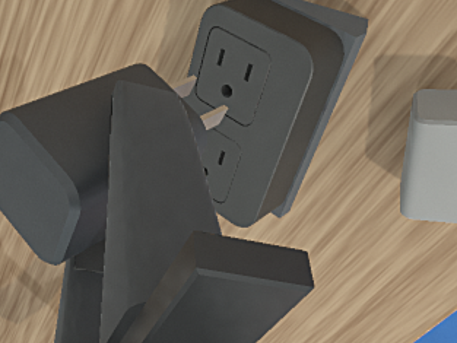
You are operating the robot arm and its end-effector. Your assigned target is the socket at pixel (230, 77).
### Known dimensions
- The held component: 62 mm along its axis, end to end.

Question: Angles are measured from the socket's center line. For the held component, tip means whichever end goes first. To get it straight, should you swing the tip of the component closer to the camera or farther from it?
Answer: farther

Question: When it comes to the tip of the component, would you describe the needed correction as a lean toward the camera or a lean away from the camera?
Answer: Away

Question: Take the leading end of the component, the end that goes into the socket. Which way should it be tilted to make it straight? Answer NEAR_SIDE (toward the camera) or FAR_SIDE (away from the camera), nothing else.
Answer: FAR_SIDE

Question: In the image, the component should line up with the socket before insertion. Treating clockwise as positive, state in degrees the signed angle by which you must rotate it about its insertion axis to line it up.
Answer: -14°

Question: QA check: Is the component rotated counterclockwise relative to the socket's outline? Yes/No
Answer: No

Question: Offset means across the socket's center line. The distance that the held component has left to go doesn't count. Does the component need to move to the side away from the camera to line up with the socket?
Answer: Yes

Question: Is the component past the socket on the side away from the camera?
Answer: No
